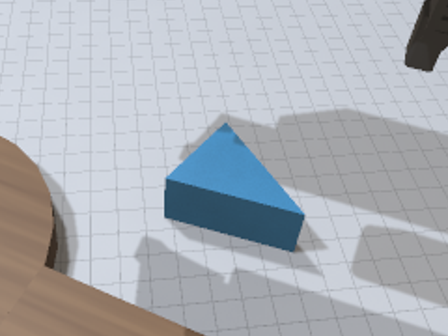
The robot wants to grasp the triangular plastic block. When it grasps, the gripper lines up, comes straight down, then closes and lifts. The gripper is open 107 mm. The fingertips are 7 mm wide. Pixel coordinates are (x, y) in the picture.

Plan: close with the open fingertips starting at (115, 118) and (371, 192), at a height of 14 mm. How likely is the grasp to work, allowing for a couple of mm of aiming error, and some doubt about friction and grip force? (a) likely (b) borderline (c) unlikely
b
